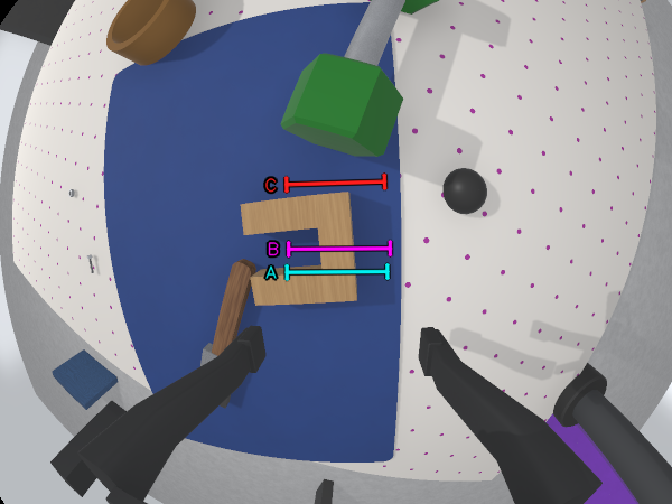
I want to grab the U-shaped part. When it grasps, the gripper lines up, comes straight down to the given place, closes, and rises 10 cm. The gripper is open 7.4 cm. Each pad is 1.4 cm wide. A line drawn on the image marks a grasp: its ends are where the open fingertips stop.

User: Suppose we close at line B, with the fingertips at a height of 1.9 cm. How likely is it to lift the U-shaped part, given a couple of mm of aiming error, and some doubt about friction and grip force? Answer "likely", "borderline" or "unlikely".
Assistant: likely
